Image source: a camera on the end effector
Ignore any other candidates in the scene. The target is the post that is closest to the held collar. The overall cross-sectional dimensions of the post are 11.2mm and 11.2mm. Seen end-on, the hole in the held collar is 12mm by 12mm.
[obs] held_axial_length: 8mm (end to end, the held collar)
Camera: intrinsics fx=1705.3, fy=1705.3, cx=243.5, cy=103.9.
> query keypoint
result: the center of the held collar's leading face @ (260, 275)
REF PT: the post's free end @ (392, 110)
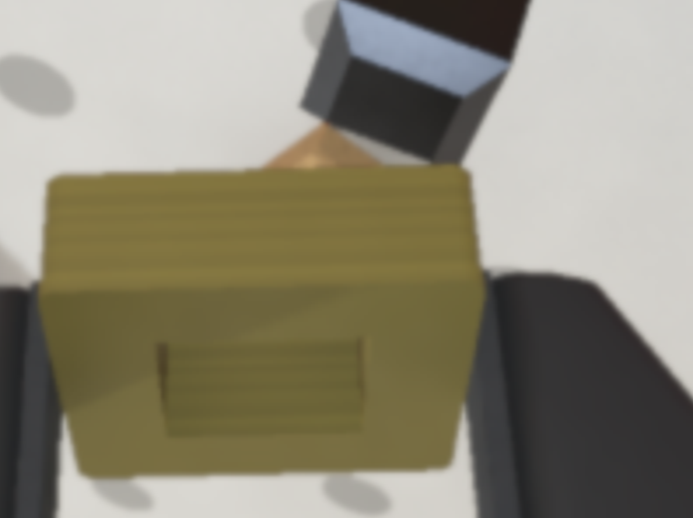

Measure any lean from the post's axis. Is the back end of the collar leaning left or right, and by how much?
Right, 19°
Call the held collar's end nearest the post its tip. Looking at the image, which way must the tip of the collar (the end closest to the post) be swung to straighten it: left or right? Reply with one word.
right
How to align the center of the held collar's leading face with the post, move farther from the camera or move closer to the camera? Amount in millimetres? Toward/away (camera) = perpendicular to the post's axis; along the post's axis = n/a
closer, 6.1 mm
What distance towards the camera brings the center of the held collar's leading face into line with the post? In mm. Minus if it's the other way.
+6.1
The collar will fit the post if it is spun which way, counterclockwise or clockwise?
clockwise
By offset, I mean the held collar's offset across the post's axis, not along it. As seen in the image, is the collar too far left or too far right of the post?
Too far left
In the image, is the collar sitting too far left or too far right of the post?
Left
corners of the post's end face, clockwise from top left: (351, 53), (464, 96), (431, 163), (325, 123)
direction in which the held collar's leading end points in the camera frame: [-0.02, -0.81, 0.59]
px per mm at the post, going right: 16.2
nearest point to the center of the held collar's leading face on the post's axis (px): (344, 245)
